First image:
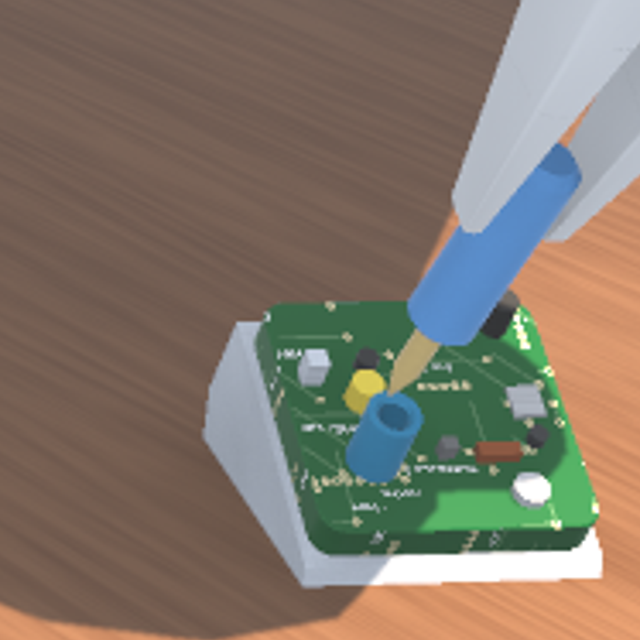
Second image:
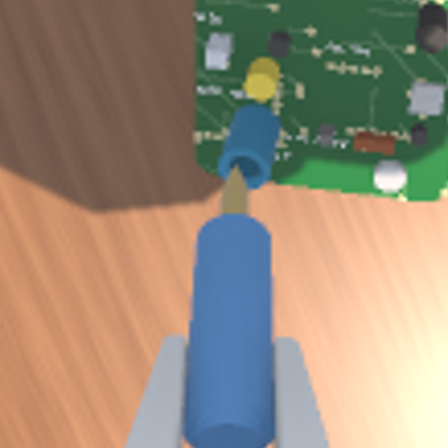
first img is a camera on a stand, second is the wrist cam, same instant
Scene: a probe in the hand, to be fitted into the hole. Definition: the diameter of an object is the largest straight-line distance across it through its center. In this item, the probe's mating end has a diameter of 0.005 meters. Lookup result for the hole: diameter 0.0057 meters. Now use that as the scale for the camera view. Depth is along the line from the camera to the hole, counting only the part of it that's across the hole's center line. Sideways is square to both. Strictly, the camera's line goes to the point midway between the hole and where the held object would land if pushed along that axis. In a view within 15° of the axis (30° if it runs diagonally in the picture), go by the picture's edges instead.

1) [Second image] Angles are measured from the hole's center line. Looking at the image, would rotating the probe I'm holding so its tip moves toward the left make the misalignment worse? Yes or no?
Yes

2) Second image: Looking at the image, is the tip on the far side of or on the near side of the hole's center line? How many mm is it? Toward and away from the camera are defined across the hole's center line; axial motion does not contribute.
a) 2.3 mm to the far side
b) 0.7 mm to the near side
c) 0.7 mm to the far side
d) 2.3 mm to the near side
d

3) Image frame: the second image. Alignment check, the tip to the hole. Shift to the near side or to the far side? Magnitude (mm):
2.3 mm to the far side

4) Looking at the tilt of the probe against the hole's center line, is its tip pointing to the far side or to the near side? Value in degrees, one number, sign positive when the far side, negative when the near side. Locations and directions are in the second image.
5

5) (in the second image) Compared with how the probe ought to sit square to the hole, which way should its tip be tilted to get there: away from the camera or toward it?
Toward it

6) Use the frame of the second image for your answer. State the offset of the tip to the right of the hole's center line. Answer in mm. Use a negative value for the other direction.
-1.6

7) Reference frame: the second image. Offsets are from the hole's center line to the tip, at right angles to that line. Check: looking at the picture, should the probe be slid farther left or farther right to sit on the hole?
Farther right

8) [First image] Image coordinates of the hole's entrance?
[395, 413]

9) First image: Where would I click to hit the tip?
[389, 394]

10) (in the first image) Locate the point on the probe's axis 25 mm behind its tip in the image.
[449, 306]

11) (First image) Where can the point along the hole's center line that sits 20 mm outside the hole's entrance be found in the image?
[427, 348]

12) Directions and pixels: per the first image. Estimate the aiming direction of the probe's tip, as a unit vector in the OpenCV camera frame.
[-0.28, 0.71, 0.65]

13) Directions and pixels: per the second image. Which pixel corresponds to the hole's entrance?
[243, 170]

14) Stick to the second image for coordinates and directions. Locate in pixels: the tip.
[235, 167]

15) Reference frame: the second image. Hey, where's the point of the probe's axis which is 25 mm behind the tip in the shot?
[233, 254]

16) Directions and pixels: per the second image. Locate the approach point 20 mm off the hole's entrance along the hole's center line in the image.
[223, 240]

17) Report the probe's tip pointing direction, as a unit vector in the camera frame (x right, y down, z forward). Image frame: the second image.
[0.02, -0.49, 0.87]

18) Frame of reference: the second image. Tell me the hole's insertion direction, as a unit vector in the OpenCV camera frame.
[0.19, -0.52, 0.83]

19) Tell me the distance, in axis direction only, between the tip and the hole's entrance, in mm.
2.4

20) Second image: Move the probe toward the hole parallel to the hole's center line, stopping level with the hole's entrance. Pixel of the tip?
[238, 159]

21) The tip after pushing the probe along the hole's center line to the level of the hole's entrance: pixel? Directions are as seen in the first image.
[385, 402]

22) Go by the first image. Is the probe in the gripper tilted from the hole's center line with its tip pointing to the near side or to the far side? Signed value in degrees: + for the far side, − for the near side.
-8

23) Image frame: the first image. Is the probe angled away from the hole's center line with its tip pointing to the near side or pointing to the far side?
Near side

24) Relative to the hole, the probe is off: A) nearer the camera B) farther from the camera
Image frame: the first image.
B

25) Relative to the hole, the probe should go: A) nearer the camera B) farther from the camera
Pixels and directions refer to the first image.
A
